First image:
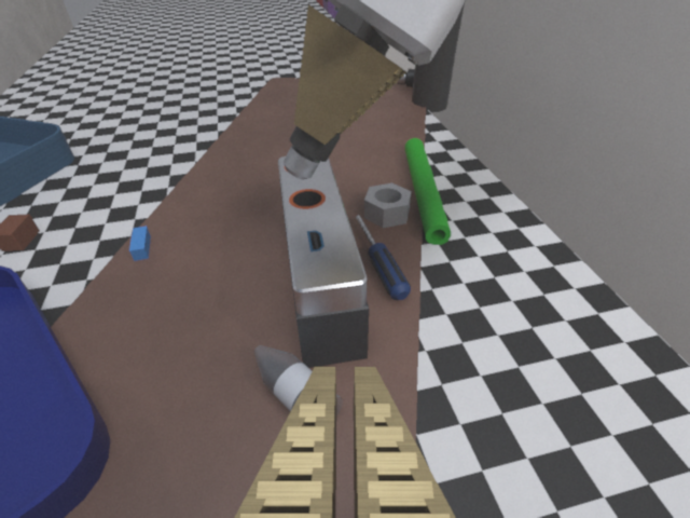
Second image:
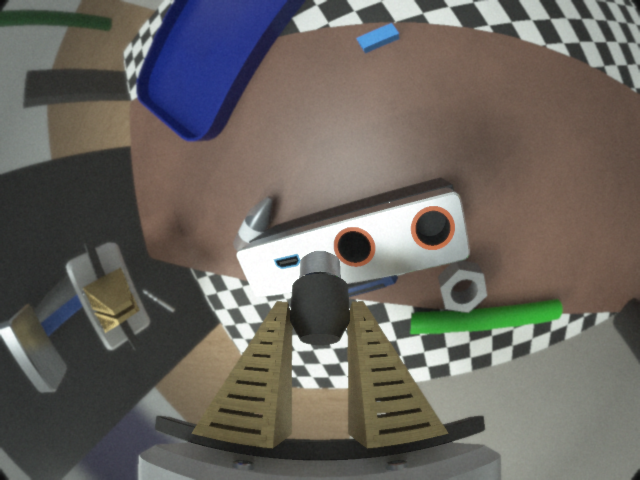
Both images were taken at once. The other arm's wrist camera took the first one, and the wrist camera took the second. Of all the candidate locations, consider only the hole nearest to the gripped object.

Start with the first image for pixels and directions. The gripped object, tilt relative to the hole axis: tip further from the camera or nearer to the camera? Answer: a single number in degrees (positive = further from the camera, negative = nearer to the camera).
-8

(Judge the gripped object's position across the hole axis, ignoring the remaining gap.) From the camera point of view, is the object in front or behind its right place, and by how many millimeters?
In front, 9 mm

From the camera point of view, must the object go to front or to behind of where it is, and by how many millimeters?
To behind, 9 mm

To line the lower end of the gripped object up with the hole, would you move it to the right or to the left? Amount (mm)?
5 mm right

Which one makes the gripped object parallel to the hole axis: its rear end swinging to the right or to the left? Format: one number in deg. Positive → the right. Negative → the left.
-33

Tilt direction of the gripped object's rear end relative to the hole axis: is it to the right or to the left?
right

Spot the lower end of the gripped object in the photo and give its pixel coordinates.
[295, 173]

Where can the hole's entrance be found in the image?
[307, 198]

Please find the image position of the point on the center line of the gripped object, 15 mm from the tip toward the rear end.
[309, 147]

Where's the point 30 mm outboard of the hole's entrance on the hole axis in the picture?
[302, 149]

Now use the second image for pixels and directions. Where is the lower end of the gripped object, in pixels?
[320, 258]

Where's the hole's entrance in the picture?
[354, 247]

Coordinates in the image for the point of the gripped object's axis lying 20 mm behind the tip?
[320, 302]

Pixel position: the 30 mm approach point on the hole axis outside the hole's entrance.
[338, 276]

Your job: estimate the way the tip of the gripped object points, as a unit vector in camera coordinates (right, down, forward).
[0.00, -0.76, 0.65]

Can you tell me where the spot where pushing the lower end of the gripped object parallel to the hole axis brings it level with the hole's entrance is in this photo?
[333, 240]

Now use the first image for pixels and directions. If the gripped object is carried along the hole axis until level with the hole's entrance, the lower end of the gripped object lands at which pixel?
[299, 208]

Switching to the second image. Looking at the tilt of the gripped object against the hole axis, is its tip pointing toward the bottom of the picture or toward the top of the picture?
up

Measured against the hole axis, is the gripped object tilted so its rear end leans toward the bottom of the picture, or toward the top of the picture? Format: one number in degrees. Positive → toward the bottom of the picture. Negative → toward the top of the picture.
29
